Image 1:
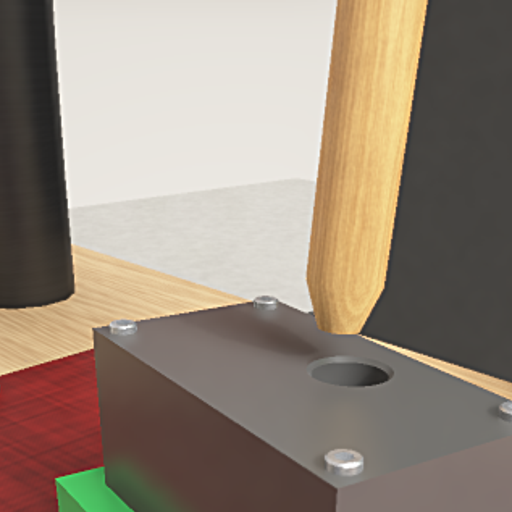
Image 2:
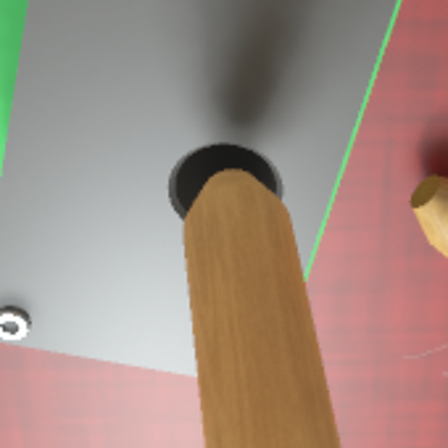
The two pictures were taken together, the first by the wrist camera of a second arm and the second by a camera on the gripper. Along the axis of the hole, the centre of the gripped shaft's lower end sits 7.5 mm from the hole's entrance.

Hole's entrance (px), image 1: x=350, y=370
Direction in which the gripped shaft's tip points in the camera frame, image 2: [-0.17, -0.59, 0.79]
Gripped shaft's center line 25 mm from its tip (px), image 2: x=248, y=294

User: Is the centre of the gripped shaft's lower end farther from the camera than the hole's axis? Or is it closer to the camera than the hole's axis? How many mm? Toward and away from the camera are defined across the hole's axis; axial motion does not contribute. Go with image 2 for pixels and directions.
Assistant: 5 mm closer
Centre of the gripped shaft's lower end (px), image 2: x=231, y=193
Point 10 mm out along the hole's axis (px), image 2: x=223, y=227

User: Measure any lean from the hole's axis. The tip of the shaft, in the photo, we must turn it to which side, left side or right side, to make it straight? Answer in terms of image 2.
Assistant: right

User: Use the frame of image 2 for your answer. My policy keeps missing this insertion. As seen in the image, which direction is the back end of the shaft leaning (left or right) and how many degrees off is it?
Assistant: Right, 7 degrees
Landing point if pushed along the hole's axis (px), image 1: x=336, y=363
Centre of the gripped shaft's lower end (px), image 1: x=338, y=329
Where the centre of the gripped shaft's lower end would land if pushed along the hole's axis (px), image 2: x=232, y=166
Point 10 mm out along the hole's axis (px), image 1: x=353, y=323
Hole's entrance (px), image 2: x=225, y=190
